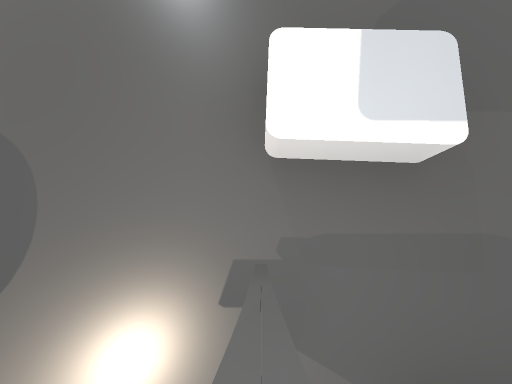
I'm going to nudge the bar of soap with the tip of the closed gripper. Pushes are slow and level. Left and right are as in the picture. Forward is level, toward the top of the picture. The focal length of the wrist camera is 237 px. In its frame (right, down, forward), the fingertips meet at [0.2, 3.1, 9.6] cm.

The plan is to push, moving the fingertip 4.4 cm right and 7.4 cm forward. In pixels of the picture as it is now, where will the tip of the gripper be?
[356, 99]

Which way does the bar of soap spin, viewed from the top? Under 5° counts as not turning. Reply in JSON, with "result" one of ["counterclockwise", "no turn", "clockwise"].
{"result": "no turn"}
